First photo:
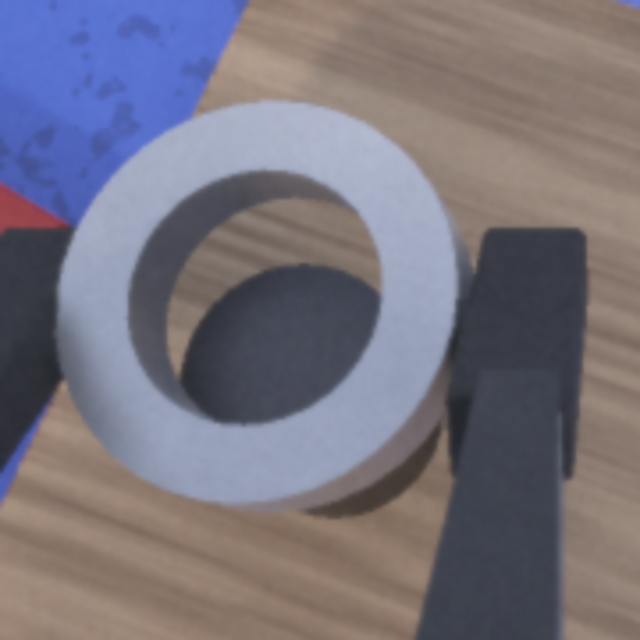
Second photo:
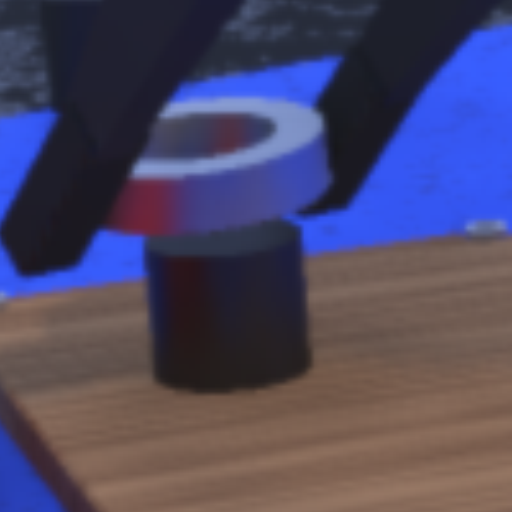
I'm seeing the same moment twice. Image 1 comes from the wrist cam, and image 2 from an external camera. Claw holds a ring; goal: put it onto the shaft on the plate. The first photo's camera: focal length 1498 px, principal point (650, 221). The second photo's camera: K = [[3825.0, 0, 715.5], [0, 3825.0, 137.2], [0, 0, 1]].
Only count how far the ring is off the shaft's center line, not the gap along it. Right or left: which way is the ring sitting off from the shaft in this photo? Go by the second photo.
left

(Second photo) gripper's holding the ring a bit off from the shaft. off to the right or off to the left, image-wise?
to the left

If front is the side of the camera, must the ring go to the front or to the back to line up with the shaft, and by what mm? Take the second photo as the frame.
To the front, 4 mm.

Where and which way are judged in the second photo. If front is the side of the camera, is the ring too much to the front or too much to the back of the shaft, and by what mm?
Too much to the back, 4 mm.

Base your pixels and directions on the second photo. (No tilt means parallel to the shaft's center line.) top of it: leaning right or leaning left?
left

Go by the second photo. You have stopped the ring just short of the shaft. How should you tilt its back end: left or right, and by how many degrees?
Right, 2.3°

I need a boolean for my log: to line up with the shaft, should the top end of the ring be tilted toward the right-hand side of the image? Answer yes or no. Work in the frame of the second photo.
yes

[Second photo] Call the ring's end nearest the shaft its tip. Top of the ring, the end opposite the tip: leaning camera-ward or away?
Camera-ward
